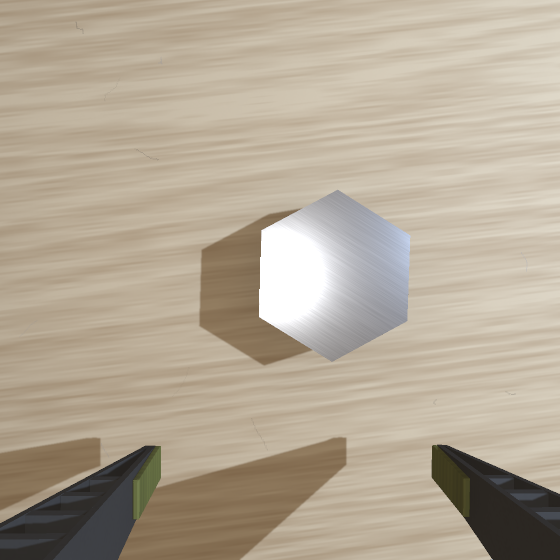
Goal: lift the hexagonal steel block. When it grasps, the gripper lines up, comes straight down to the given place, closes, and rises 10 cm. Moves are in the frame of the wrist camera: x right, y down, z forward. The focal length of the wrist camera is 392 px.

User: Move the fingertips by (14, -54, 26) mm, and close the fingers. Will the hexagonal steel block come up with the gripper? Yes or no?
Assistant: Yes
